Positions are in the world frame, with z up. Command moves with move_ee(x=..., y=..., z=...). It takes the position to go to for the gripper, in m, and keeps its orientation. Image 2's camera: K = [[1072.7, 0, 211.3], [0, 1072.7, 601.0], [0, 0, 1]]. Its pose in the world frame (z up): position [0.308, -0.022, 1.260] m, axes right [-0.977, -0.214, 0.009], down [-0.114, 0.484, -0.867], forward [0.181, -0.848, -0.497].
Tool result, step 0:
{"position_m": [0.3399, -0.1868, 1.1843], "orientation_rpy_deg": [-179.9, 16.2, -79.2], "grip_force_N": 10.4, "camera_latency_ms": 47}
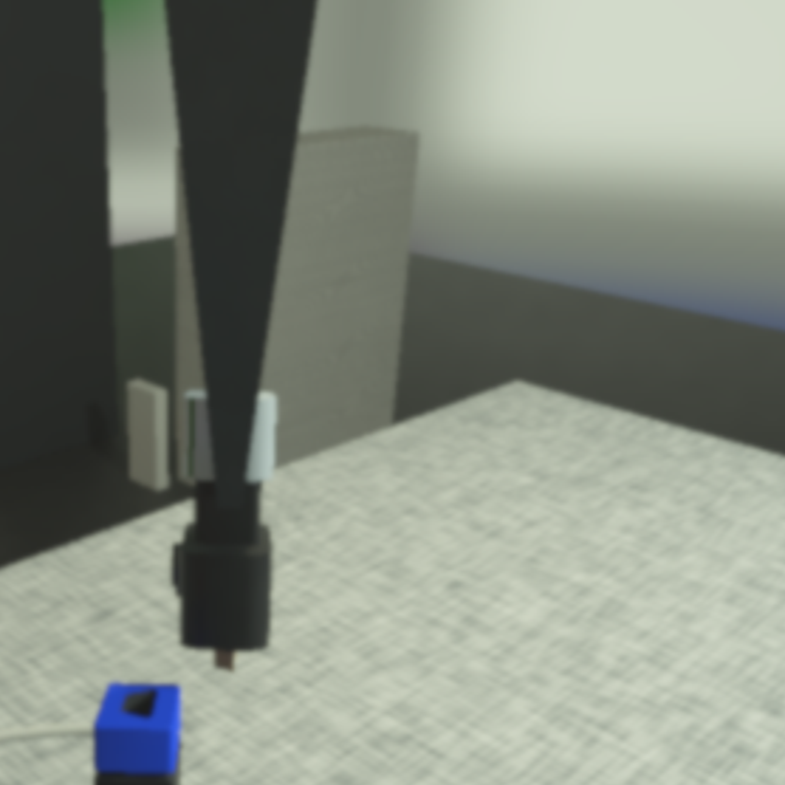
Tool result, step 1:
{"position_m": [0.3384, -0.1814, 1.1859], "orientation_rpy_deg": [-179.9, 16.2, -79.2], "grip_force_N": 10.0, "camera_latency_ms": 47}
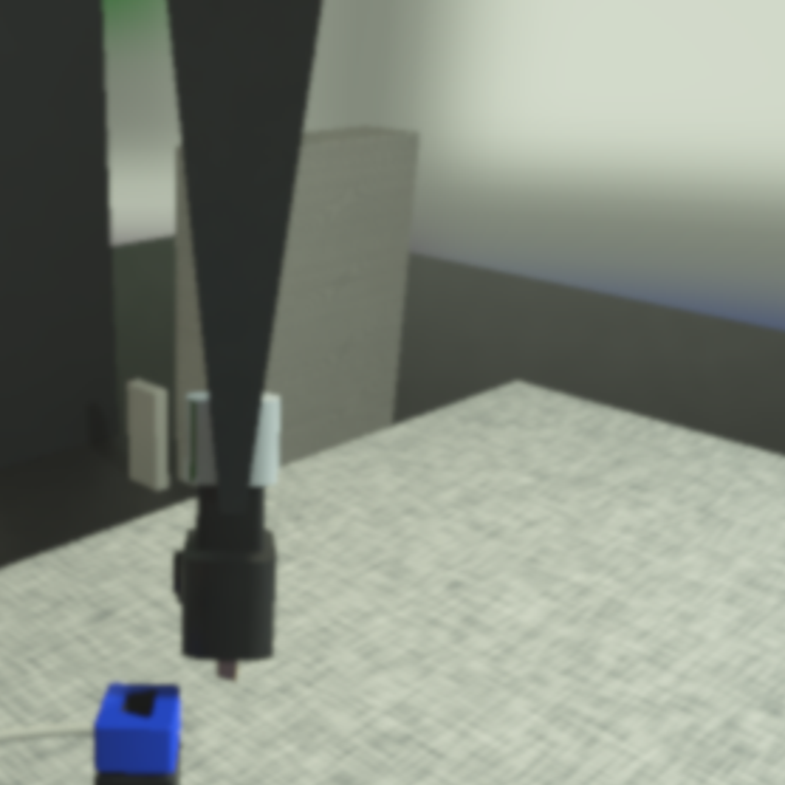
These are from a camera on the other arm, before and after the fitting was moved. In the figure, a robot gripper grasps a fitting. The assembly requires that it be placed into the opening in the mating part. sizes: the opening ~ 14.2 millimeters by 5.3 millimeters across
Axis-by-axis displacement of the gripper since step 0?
[-0.0015, 0.0054, 0.0016]
